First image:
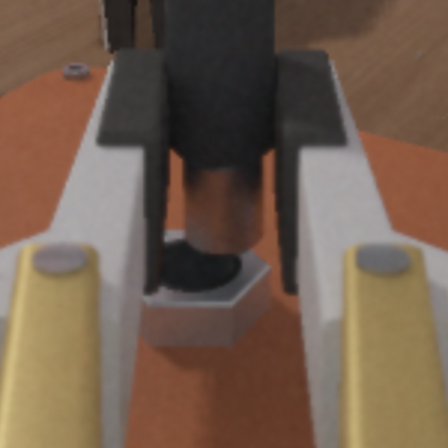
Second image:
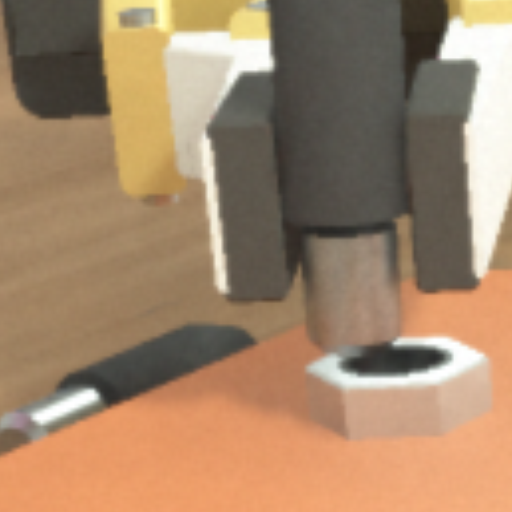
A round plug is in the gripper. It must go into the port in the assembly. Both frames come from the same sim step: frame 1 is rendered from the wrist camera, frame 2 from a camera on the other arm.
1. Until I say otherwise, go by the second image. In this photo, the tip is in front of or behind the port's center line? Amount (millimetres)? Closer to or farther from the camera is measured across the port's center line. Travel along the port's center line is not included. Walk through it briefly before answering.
The second image: tip at (356, 348), port at (396, 360)
The first image: tip at (224, 242), port at (192, 264)
Let g be the gap along the axis, d the offset away from the second image's camera, and s the offset to the right in the second image
s ≈ -4.1 mm
In the second image it looks 1.6 mm out along the axis: 0.96 g + 0.27 d = 1.6
In the first image it looks 2.5 mm out along the axis: 0.85 g - 0.52 d - 0.04 s = 2.5
Solving: g = 2.0 mm, d = -1.2 mm
Answer: In front, 1.2 mm

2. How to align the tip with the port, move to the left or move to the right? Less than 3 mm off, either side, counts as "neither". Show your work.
Tip at (356, 348), port at (396, 360)
Gap along the axis ≈ 2.0 mm
Pushed straight in, it lands at (357, 367)
Its miss has a component of 39.1 px to the left
Scale that way ≈ 9.64 px/mm
Offset = 39.1 / 9.64 = 4.1 mm
Answer: Right

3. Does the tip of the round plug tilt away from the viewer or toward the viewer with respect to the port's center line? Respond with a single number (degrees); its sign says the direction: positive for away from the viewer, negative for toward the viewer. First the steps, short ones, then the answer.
If it were straight, the round plug would be seen about 75° from end-on
It's seen about 76° from end-on
Its back end leans 76 - 75 = 1° away from the viewer, so its tip points toward the viewer
Answer: -1
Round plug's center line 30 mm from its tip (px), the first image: (220, 17)
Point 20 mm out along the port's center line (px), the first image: (192, 113)
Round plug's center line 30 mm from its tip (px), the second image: (336, 51)
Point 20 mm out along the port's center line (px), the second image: (380, 169)
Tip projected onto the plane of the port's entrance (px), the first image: (224, 256)
